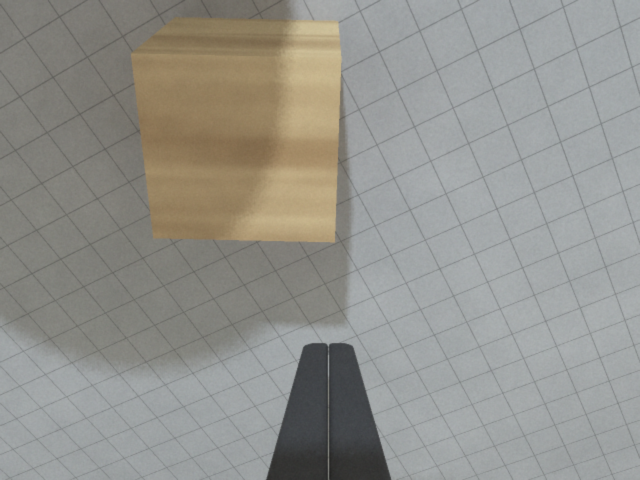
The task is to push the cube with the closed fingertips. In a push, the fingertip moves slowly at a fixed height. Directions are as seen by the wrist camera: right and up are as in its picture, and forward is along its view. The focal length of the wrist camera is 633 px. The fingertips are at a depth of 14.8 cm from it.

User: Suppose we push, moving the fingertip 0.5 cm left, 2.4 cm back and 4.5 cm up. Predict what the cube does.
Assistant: It slides, and turns counterclockwise by about 20° (seen from above).

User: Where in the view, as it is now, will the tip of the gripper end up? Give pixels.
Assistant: [305, 142]

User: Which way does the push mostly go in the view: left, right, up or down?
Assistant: up

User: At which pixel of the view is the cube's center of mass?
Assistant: [250, 123]

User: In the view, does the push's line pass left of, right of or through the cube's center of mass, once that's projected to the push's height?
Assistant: Right of it

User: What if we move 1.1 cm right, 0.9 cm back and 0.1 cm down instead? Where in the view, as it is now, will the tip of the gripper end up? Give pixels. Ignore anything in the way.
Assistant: [377, 362]

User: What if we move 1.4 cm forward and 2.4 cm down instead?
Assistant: [328, 435]
